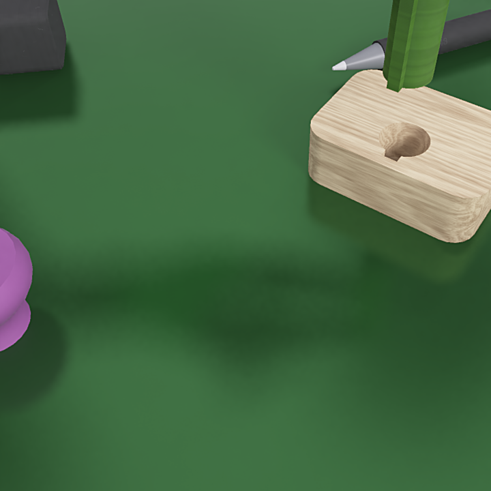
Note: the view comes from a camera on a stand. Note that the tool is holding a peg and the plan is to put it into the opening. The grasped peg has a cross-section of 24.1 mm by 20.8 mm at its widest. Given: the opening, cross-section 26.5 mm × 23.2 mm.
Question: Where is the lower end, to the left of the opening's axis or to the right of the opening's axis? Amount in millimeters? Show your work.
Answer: Lower end at (407, 73), opening at (404, 139)
Gap along the axis ≈ 33.0 mm
Pushed straight in, it lands at (396, 133)
Its miss has a component of 8.9 px to the left
Scale that way ≈ 2.25 px/mm
Offset = 8.9 / 2.25 = 4.0 mm
=> Left, 4.0 mm

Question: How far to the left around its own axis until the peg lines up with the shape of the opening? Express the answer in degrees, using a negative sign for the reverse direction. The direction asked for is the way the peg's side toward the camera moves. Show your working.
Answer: Across its lower end, its midline runs from (385, 65) to (430, 81)
Matched to the opening, that would run from (385, 65) to (430, 81)
So it's rolled about 0°
=> 0

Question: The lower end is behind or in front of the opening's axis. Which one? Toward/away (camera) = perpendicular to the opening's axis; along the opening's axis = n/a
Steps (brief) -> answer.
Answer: Lower end at (407, 73), opening at (404, 139)
Gap along the axis ≈ 33.0 mm
Pushed straight in, it lands at (396, 133)
Its miss has a component of 4.3 px away from the viewer
Scale that way ≈ 1.46 px/mm
Offset = 4.3 / 1.46 = 2.9 mm
=> Behind

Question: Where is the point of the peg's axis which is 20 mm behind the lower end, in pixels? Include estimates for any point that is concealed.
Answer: (415, 31)

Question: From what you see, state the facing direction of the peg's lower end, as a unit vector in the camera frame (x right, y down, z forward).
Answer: [0.03, 0.64, 0.77]

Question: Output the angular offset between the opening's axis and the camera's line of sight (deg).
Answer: 49°

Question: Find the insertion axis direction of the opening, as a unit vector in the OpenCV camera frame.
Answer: [0.03, 0.64, 0.77]

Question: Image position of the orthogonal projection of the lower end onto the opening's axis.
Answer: (416, 78)
